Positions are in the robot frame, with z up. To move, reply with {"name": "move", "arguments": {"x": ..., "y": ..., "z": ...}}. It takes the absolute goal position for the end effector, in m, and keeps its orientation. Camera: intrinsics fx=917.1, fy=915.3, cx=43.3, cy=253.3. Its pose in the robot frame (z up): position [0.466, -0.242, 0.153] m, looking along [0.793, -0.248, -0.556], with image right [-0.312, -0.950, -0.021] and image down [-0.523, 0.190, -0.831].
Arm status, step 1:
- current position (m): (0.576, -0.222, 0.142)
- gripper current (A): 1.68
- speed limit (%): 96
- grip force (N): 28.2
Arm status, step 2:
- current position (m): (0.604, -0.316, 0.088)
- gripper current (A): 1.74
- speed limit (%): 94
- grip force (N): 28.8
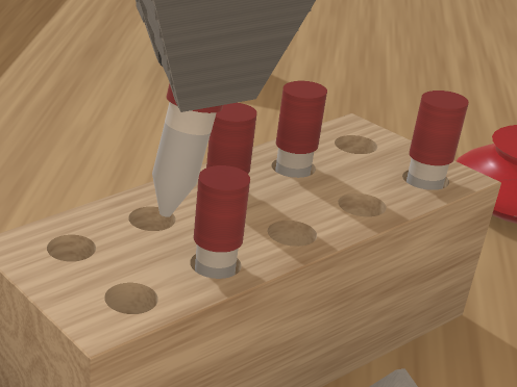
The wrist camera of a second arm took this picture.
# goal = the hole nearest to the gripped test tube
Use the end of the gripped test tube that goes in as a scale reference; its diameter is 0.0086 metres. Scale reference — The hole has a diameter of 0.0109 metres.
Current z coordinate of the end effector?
0.088
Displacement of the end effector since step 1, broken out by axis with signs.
(0.028, -0.094, -0.054)
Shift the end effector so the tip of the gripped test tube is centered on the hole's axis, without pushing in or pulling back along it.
{"name": "move", "arguments": {"x": 0.605, "y": -0.310, "z": 0.088}}
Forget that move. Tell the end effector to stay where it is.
{"name": "move", "arguments": {"x": 0.604, "y": -0.316, "z": 0.088}}
